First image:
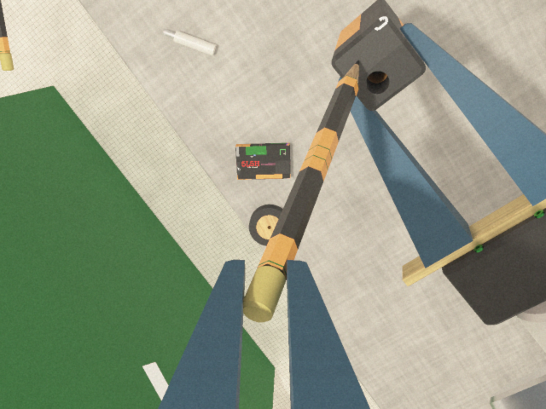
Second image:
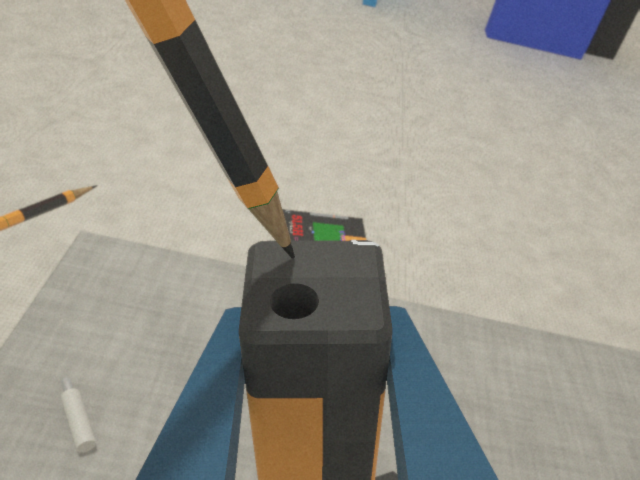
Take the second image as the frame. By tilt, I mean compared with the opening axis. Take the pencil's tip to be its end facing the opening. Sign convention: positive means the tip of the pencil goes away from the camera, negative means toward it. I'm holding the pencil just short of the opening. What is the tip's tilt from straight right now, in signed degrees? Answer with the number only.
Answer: 6
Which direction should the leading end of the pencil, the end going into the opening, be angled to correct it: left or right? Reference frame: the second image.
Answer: left
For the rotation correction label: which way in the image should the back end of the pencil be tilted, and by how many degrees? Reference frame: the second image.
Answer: Right, 18°
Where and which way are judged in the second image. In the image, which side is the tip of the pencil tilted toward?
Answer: Right
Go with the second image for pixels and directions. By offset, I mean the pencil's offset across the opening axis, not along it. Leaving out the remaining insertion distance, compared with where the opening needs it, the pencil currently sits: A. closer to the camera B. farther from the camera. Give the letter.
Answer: B
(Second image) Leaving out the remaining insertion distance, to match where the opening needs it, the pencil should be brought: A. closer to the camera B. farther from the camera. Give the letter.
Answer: A
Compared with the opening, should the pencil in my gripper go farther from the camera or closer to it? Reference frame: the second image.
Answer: It should go closer to the camera.
